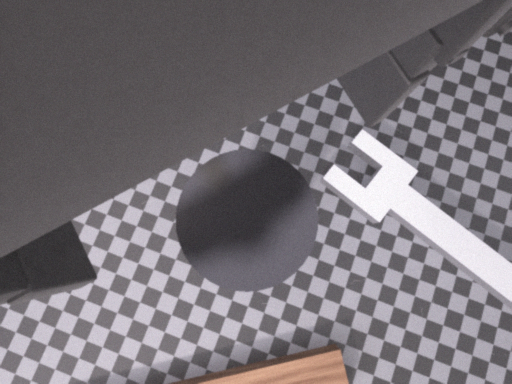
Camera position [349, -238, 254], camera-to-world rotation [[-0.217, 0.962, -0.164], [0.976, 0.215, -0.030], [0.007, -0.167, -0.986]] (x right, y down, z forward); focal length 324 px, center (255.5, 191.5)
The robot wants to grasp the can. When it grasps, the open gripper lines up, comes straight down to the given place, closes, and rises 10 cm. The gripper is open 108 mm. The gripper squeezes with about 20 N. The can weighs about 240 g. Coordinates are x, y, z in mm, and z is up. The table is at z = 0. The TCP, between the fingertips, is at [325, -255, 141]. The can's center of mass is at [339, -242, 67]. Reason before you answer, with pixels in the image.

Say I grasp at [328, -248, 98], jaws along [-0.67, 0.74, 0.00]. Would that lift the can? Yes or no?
Open fingertips: [141, 255] and [336, 147]
Their height above the table: 98 mm
Way in: clear.
The fingers overlap it by 36 mm from their tips.
Width at the pads: 53 mm
Once gripped, the pads press on it about 5° from head-on.
Weight: about 240 g
Center of mass: [249, 228], 12 mm horizontally from the middle of where it's gripped
The pads can hold that.
Answer: Yes
